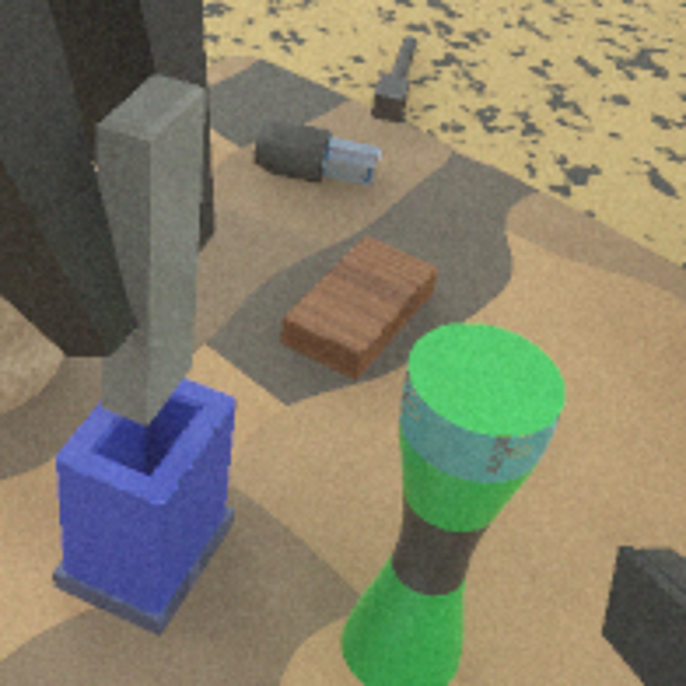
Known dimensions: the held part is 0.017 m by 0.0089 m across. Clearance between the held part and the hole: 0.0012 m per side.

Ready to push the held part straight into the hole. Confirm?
Yes. It's lined up and straight, so slide it straight in.

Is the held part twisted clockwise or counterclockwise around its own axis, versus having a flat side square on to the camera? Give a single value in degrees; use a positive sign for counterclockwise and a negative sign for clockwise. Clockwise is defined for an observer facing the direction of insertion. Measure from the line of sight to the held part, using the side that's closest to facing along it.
-28

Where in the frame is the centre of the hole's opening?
(148, 427)

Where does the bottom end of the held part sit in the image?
(147, 391)

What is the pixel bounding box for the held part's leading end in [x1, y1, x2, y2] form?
[110, 360, 184, 424]

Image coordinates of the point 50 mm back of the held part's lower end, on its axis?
(151, 152)

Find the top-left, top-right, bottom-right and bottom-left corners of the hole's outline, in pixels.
(146, 384), (199, 405), (150, 473), (94, 450)

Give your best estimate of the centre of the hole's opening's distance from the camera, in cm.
21.3 cm

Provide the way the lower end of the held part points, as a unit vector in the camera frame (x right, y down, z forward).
[0.02, 0.64, 0.77]

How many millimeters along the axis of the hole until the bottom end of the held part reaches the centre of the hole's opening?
9 mm

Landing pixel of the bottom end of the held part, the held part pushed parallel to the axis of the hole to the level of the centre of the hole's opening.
(147, 426)

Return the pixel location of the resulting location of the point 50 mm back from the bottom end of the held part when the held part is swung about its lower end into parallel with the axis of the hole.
(151, 152)
